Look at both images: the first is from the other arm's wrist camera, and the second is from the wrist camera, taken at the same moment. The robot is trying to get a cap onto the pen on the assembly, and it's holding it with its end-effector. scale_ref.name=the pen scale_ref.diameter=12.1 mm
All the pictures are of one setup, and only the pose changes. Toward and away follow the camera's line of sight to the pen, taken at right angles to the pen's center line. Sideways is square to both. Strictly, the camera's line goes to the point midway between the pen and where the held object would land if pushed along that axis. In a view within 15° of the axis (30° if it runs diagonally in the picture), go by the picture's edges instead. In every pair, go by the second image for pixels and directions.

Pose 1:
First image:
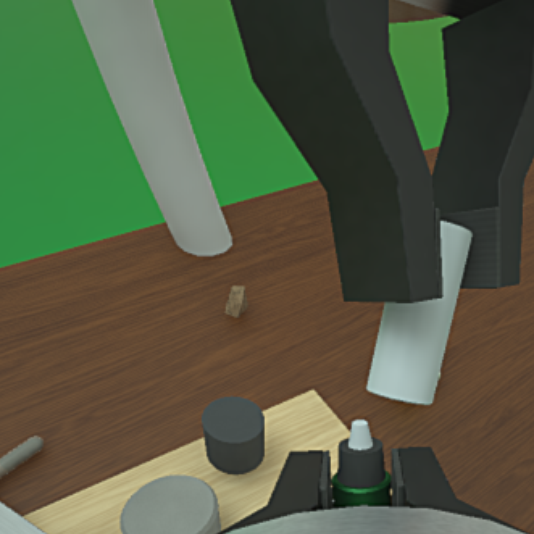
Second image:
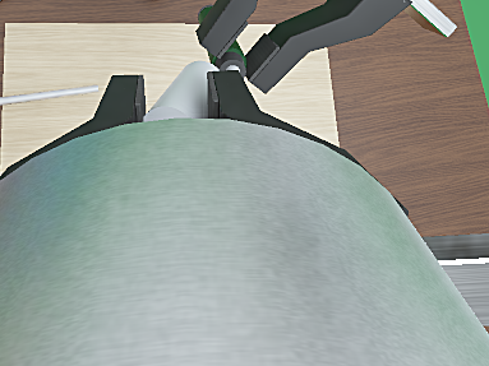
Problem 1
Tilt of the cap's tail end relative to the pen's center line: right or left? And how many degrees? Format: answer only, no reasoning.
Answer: 17 degrees left
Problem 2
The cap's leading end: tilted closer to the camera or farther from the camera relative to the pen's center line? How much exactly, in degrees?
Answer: 5 degrees farther
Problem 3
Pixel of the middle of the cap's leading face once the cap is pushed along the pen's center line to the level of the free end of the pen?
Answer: (201, 78)

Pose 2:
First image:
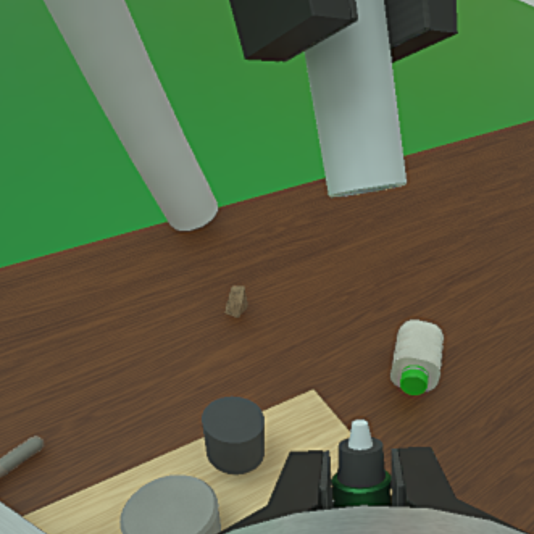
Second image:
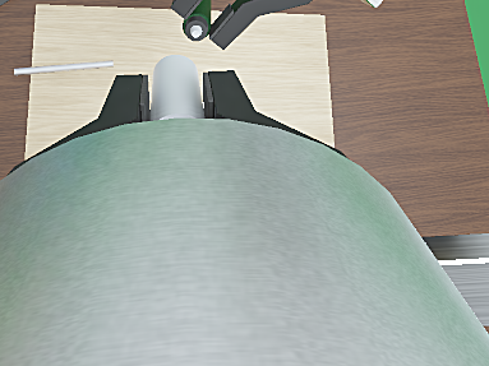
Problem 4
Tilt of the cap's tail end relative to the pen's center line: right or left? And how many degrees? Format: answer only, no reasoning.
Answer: 6 degrees right
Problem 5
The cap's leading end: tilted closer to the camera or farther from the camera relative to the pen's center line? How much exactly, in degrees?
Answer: 5 degrees closer
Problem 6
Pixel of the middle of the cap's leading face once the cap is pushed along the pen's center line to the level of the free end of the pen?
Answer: (183, 38)

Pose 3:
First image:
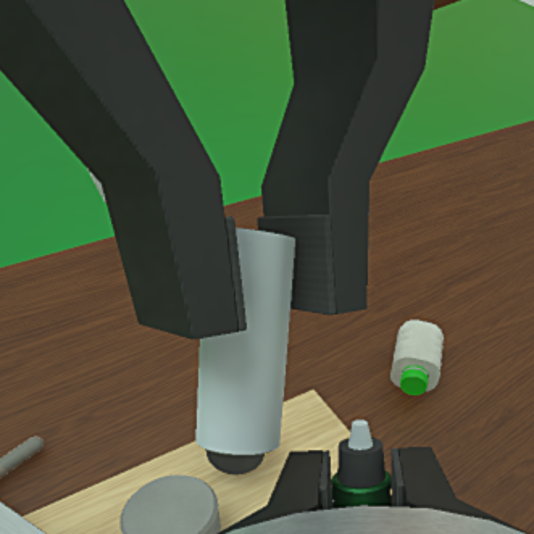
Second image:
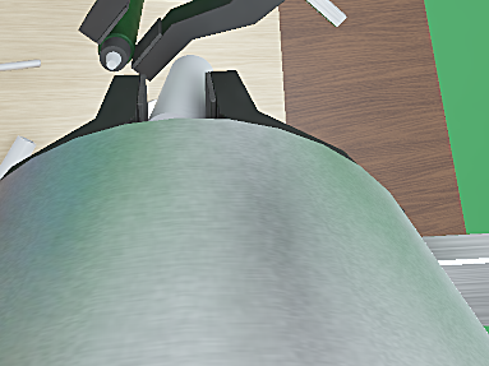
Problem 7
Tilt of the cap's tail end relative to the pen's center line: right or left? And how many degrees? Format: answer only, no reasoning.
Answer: 11 degrees left
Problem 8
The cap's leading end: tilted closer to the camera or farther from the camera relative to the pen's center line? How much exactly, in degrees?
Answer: 2 degrees closer
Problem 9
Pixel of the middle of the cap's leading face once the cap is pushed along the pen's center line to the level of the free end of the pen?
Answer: (191, 72)

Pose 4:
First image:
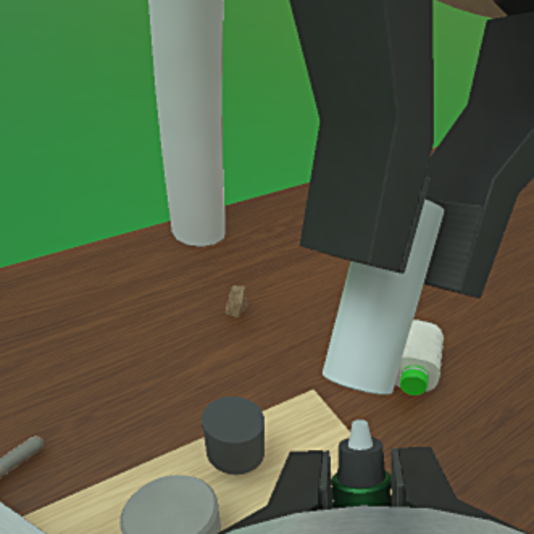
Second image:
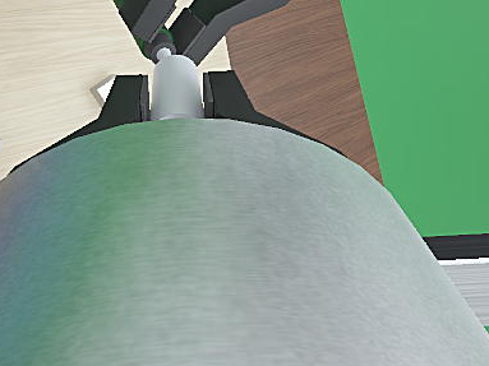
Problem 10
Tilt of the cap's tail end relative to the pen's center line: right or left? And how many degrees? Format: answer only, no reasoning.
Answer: 13 degrees left
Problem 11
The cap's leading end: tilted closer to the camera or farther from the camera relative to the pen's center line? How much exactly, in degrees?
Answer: 13 degrees farther
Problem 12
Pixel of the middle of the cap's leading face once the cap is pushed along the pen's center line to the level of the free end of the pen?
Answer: (167, 62)

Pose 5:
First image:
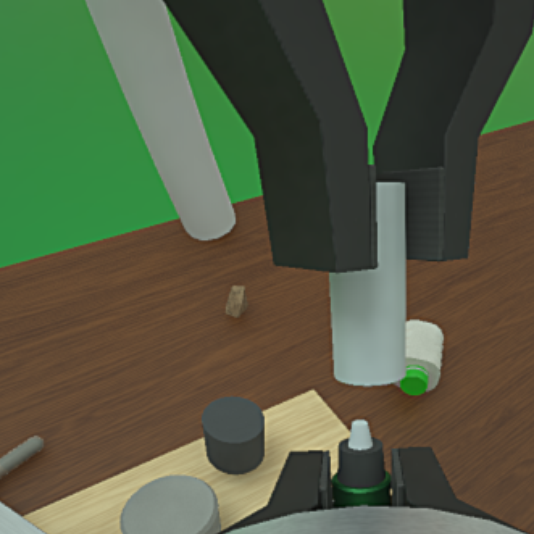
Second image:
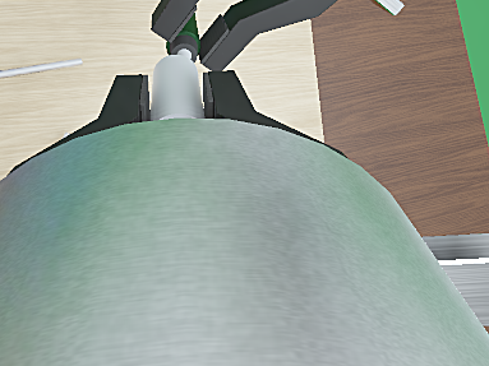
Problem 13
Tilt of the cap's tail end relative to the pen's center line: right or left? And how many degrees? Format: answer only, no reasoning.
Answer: 0 degrees
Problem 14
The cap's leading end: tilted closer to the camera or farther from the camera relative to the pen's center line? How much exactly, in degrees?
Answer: 0 degrees
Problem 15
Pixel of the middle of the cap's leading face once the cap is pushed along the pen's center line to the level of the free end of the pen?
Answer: (175, 62)
